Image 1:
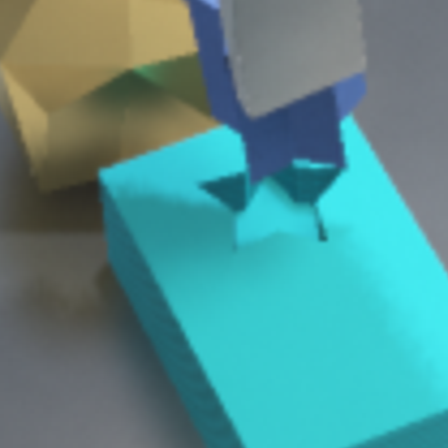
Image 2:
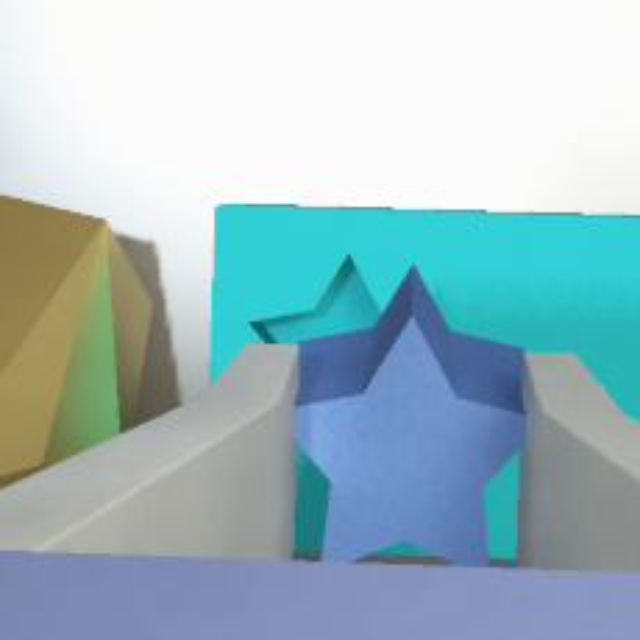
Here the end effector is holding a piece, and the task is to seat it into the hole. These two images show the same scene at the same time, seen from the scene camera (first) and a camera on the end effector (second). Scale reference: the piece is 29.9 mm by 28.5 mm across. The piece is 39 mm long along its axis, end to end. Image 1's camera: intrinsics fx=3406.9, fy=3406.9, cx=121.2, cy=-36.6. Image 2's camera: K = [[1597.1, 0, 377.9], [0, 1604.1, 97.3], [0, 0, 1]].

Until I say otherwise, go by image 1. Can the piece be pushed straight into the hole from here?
No. Tilt the piece's rear end 5° to the right, pivoting on its leading end. Shift the piece 4.3 mm to the left and 8.7 mm away from the viewer. Then guide it straight in.
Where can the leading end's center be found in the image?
(292, 124)
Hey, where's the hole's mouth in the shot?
(273, 196)
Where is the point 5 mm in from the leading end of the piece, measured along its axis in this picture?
(289, 108)
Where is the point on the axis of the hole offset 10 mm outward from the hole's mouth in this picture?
(271, 164)
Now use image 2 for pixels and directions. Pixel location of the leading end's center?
(410, 381)
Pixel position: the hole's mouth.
(345, 358)
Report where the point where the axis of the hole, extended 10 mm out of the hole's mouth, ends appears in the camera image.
(343, 365)
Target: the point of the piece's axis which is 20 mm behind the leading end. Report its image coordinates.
(409, 417)
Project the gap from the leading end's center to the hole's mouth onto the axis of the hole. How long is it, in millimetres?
32.5 mm
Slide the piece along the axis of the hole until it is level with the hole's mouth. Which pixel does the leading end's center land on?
(409, 354)
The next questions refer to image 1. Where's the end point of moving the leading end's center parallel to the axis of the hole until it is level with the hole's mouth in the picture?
(297, 229)
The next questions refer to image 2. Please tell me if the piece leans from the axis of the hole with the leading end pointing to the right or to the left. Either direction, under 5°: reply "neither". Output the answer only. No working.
neither
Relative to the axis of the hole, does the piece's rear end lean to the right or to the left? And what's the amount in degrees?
Left, 1°
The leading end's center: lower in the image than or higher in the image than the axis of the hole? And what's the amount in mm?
Higher, 0.5 mm
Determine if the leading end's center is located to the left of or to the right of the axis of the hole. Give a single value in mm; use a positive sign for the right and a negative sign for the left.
9.7
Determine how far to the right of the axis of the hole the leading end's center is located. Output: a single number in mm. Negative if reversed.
9.7
